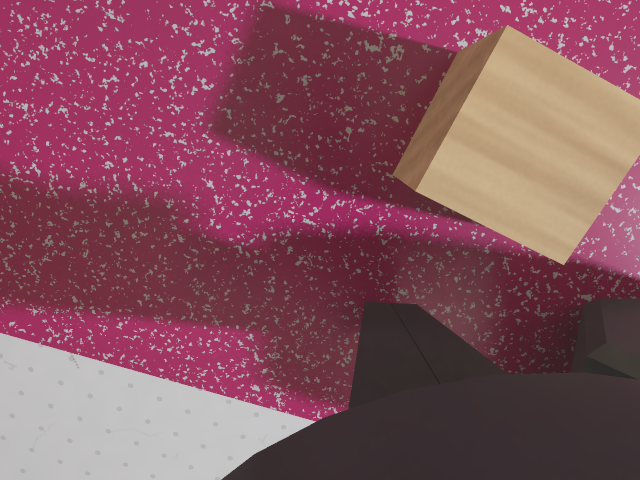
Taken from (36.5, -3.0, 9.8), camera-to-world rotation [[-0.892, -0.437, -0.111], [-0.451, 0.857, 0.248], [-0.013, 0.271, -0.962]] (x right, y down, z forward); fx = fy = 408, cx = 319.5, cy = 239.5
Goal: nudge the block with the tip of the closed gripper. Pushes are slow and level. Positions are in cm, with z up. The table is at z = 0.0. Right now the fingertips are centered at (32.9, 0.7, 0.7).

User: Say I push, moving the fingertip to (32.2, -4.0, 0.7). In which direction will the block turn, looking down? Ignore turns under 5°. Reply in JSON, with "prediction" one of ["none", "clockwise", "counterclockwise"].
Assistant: {"prediction": "counterclockwise"}
